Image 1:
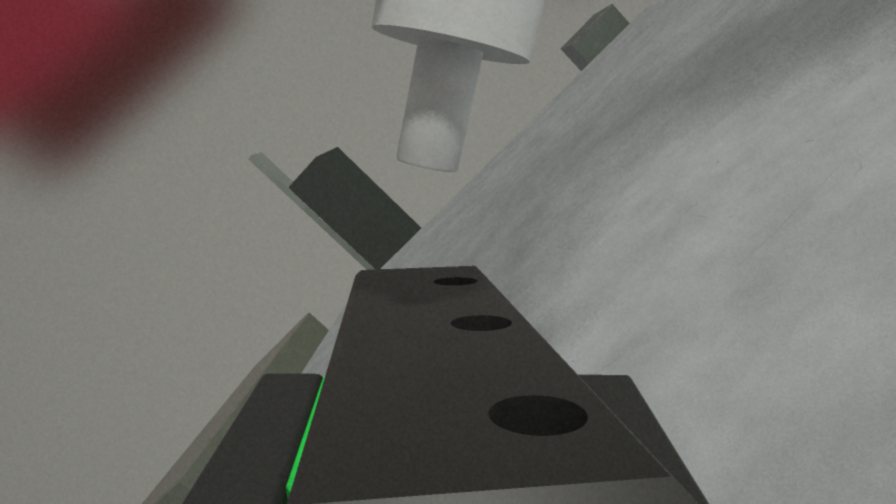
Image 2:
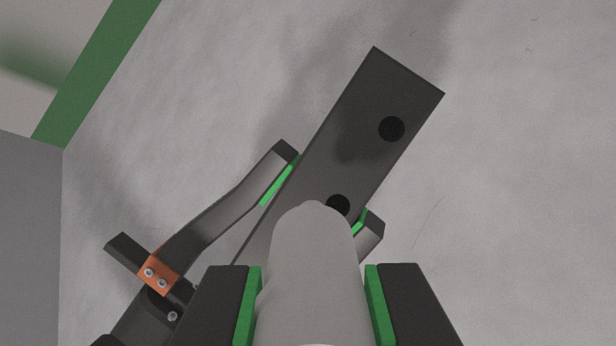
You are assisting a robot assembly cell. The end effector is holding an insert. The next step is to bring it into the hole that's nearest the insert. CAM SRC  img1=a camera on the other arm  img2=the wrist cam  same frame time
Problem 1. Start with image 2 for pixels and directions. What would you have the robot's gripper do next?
Swing the insert's rear end 7° left and 12° up in the image, pivoting on its leading end. Shift the insert 7 mm right and 4 mm down in the image. Then guide it straight in.
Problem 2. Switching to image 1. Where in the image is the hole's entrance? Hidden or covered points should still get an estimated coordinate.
[481, 322]
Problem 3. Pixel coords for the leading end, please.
[426, 165]
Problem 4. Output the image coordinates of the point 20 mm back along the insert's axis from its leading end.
[455, 23]
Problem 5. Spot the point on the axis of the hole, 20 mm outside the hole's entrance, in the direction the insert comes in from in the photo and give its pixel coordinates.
[479, 192]
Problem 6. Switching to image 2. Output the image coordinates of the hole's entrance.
[337, 206]
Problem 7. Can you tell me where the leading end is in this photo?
[312, 212]
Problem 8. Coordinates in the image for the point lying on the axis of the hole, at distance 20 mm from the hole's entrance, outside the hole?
[334, 220]
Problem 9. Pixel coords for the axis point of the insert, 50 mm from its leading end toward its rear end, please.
[313, 323]
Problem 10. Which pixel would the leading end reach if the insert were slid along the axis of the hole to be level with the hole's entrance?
[319, 196]
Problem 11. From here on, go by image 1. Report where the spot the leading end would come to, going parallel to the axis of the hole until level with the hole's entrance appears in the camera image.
[431, 326]
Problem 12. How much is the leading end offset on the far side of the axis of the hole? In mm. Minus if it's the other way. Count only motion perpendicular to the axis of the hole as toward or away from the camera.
-2
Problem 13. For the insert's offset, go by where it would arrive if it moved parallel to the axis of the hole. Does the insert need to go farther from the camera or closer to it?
Farther from the camera, by 2 mm.
